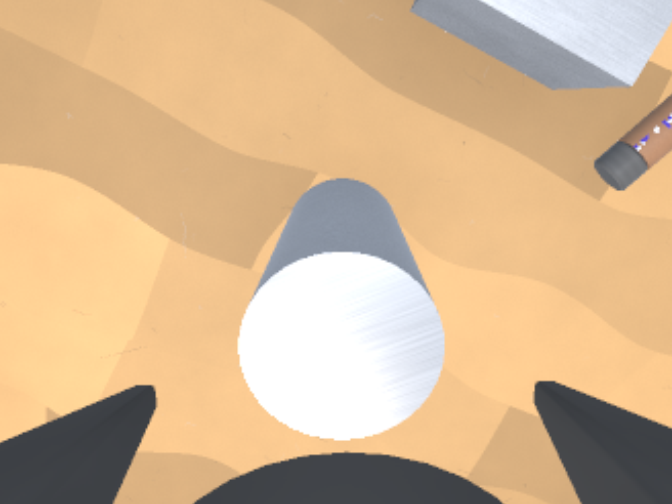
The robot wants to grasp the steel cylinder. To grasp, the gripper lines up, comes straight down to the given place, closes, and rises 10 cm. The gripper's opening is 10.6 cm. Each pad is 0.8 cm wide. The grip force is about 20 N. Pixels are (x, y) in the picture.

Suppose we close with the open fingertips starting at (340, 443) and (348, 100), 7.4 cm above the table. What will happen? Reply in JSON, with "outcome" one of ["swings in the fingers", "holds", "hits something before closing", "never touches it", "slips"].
{"outcome": "holds"}
